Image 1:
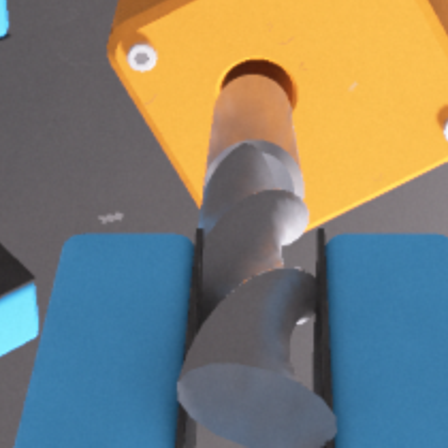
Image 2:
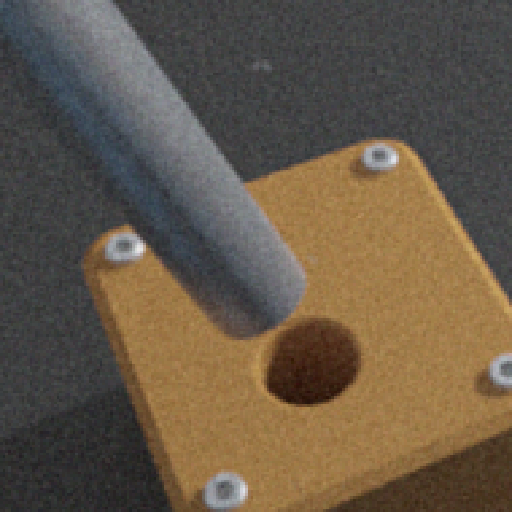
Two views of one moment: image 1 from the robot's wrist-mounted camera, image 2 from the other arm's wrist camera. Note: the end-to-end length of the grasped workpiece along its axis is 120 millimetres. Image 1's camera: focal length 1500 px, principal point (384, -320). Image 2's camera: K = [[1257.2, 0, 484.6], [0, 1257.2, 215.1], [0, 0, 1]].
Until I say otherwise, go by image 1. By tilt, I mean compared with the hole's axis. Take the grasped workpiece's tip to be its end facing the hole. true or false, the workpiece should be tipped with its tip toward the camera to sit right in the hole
true
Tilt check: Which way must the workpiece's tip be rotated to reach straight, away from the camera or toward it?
The tip must be rotated 19.9° toward the camera.
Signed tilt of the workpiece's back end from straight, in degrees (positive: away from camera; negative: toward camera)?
-19.9°
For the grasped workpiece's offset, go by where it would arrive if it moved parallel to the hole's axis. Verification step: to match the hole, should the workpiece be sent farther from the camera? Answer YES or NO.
YES
